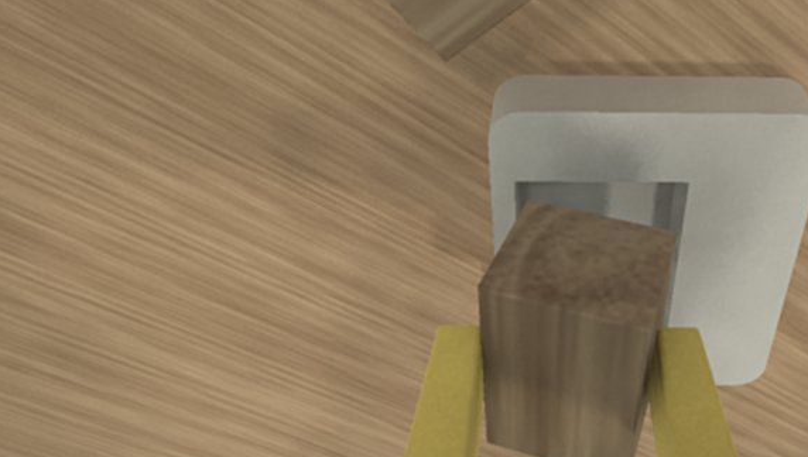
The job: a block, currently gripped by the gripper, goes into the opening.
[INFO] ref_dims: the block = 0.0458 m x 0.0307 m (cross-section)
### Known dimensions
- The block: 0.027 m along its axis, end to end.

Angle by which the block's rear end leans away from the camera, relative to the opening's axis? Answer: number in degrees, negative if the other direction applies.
-2
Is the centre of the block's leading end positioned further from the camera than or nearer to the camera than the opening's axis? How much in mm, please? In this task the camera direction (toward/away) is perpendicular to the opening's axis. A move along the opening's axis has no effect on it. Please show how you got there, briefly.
Leading end at (595, 296), opening at (597, 271)
Gap along the axis ≈ 12.8 mm
Pushed straight in, it lands at (592, 255)
Its miss has a component of 15.8 px nearer to the camera
Scale that way ≈ 3.15 px/mm
Offset = 15.8 / 3.15 = 5.0 mm
=> nearer, 5.0 mm
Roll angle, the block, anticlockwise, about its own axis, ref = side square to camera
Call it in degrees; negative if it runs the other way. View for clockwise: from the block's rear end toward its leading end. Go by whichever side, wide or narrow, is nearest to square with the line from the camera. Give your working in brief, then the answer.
Across its leading end, its midline runs from (530, 280) to (662, 312)
Square to the camera, that would run from (531, 270) to (660, 321)
So it's rolled about 12° anticlockwise
=> 12
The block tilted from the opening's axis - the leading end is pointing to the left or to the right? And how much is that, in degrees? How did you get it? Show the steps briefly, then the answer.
Leading end at (595, 296)
20 mm back along its center line: (568, 366)
If it were straight, that would be at (600, 370)
The difference has a component of 31.5 px to the left
At about 5.15 px/mm, that's 31.5 / 5.15 = 6.1 mm
Its rear end leans asin(6.1 / 20) = 18° that way, so its leading end points to the right
=> right, 18°
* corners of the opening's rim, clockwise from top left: (514, 181), (689, 182), (665, 345), (519, 345)
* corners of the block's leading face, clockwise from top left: (530, 200), (675, 231), (652, 379), (530, 347)
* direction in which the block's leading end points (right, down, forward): [0.29, -0.55, 0.78]
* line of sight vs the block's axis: 47°
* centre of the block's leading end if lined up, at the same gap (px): (599, 311)
